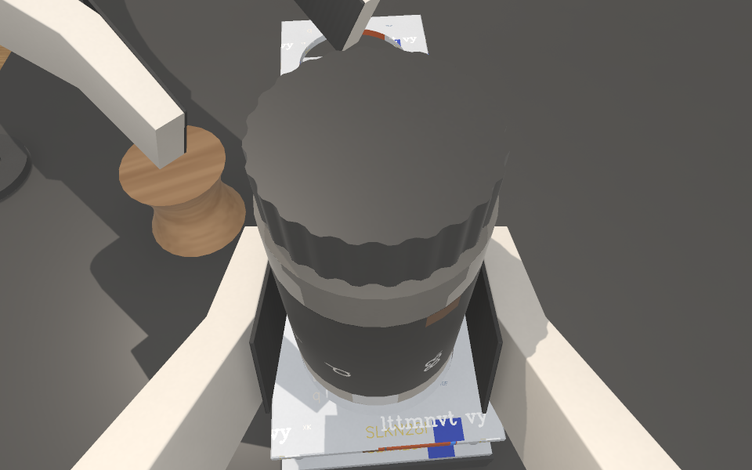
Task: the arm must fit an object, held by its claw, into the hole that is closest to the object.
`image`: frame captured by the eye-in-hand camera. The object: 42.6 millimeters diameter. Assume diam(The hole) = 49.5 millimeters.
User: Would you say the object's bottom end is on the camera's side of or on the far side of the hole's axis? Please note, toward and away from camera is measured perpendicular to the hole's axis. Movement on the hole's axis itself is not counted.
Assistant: camera's side
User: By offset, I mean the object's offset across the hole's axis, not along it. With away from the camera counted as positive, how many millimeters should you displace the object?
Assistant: 7.9 mm
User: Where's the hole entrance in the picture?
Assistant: (377, 337)
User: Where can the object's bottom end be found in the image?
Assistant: (376, 328)
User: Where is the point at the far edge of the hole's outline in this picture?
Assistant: (377, 269)
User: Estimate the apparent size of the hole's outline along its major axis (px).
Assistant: 153 px
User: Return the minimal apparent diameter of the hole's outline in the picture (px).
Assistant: 145 px
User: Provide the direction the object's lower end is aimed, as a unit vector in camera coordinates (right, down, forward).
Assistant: [0.00, 0.54, 0.84]
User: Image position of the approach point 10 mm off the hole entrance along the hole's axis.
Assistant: (377, 324)
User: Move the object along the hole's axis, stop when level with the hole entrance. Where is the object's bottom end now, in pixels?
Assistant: (376, 360)
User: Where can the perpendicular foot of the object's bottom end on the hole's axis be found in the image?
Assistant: (377, 301)
